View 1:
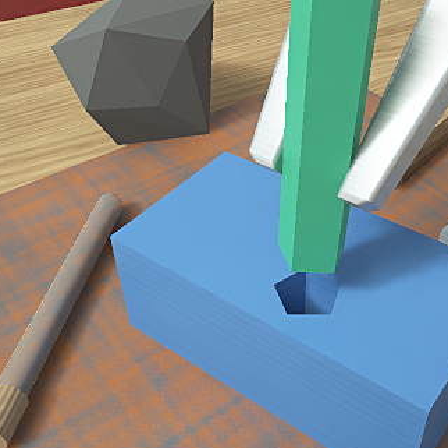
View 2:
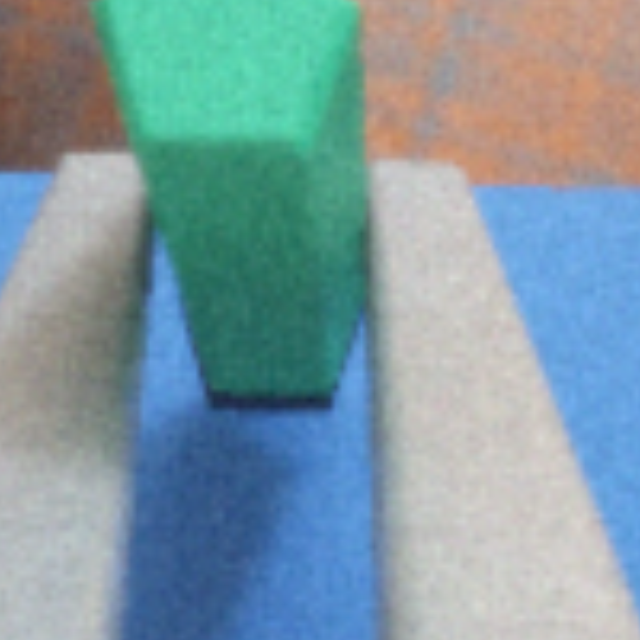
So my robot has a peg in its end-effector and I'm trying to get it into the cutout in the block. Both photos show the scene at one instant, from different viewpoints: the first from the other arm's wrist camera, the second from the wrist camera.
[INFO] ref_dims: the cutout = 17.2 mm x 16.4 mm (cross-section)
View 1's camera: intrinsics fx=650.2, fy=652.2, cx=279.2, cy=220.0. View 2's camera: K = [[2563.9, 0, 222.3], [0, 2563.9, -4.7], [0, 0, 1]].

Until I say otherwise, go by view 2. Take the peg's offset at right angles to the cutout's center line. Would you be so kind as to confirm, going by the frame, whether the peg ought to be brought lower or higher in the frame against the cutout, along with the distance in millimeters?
Higher, 1.3 mm
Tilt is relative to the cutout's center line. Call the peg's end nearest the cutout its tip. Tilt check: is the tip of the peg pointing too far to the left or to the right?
right
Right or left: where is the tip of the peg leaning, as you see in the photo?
right
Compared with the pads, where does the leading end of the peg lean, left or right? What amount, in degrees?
right, 3 degrees
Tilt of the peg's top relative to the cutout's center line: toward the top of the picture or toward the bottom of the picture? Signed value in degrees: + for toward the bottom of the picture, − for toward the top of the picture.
0
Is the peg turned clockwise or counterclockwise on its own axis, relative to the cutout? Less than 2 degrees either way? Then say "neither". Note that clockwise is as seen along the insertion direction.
neither
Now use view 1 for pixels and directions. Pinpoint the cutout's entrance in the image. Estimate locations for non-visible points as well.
(307, 292)
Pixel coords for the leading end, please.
(311, 254)
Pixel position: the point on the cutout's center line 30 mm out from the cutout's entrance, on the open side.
(310, 199)
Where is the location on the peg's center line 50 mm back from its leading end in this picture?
(330, 68)
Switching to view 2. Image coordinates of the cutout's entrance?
(271, 331)
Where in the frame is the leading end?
(274, 314)
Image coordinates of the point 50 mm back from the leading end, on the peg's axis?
(242, 146)
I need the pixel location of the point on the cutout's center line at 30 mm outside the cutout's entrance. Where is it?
(276, 248)
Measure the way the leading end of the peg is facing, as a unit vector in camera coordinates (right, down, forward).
[0.06, 0.34, 0.94]
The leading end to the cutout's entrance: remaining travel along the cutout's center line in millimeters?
12.2 mm
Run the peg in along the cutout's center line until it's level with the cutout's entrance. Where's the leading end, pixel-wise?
(272, 344)
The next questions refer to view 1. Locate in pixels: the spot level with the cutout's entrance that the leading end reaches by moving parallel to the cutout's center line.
(310, 289)
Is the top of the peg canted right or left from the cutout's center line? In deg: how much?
right, 3 degrees
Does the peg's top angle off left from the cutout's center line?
no
